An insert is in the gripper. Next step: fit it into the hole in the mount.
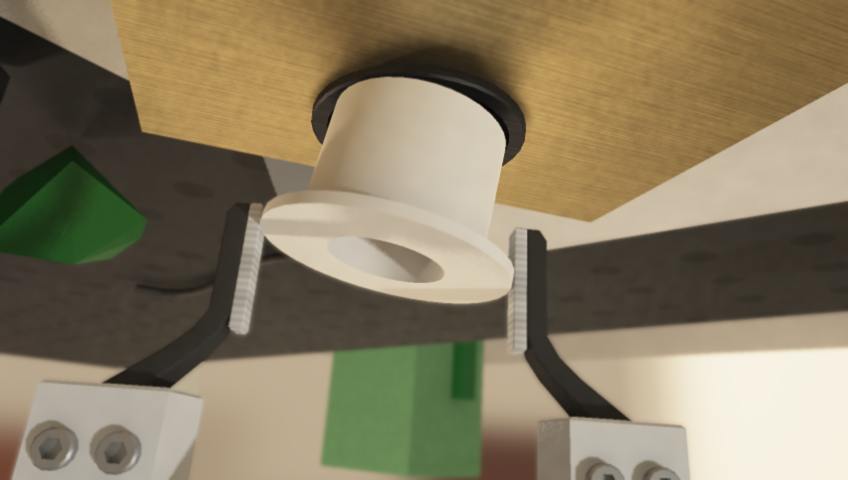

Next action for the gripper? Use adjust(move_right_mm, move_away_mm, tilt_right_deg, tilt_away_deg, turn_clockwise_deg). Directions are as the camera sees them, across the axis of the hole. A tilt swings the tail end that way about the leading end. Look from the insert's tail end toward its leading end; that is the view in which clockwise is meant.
adjust(-0.3, 7.0, 9, 1, 0)
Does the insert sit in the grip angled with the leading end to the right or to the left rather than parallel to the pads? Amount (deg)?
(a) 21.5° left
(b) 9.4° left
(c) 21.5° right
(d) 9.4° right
d
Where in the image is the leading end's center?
(419, 132)
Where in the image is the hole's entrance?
(418, 138)
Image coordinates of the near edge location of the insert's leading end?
(424, 81)
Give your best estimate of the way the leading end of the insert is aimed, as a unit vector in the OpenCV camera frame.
[0.22, -0.91, 0.34]
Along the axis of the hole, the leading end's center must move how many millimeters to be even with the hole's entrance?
2.7 mm
